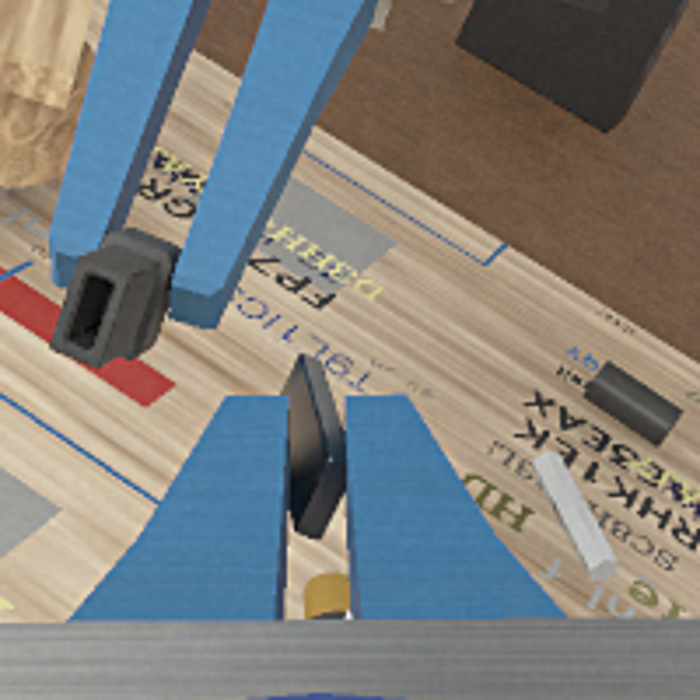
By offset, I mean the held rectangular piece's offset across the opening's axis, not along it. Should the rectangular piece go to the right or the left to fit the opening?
It should go to the left.
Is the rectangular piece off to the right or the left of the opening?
It's off to the right.
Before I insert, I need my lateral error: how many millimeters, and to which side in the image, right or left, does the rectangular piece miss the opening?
27.2 mm, right
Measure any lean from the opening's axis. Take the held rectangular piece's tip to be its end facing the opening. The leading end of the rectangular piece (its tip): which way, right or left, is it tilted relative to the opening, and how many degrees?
Left, 13°
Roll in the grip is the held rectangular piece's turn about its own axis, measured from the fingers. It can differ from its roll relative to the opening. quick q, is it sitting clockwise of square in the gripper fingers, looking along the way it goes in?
yes
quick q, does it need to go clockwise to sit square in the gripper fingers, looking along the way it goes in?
no
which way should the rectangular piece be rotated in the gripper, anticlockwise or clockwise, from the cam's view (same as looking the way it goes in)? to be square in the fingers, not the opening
anticlockwise
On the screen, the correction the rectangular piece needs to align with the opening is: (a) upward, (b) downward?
(a) upward
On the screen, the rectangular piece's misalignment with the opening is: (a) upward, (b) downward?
(b) downward
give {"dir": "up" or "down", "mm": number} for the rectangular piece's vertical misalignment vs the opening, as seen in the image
{"dir": "down", "mm": 9.0}
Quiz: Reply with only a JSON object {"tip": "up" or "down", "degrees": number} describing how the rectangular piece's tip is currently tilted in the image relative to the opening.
{"tip": "up", "degrees": 7}
